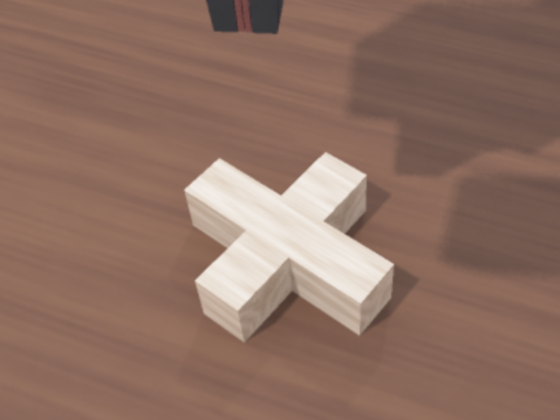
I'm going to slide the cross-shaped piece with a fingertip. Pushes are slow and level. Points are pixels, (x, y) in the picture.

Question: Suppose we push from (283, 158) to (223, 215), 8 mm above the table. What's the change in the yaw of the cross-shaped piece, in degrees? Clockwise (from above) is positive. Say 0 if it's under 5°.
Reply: -25
